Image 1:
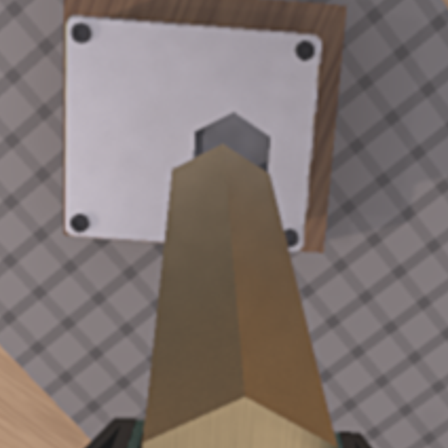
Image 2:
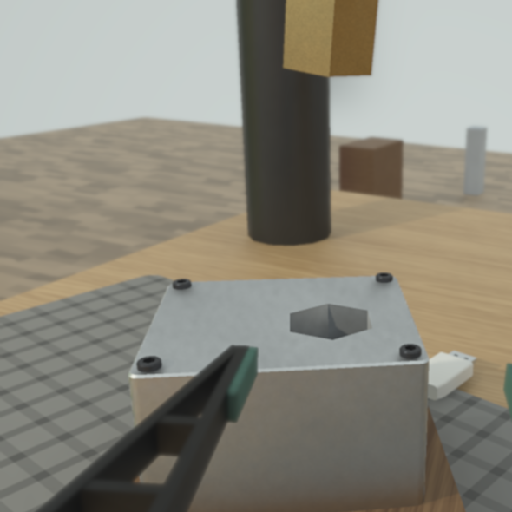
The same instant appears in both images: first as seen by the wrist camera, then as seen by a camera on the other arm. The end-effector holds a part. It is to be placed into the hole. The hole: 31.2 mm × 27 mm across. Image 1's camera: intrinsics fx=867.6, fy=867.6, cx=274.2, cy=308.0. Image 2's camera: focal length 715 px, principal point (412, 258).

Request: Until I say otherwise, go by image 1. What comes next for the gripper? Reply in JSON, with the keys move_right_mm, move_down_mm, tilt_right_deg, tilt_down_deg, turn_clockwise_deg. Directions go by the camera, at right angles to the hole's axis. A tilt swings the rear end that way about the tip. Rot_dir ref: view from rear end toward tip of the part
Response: {"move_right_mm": 0.0, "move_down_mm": 0.0, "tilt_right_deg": -4, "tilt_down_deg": -8, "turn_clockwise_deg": 0}
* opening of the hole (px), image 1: (231, 156)
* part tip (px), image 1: (219, 198)
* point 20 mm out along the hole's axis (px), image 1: (229, 164)
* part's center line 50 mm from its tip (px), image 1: (224, 272)
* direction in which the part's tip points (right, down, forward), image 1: [-0.08, -0.43, 0.90]
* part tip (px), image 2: (326, 66)
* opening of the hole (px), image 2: (330, 320)
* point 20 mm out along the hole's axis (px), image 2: (329, 264)
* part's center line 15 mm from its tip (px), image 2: (330, 14)
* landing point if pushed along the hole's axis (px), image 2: (330, 320)
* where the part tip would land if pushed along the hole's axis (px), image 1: (231, 156)
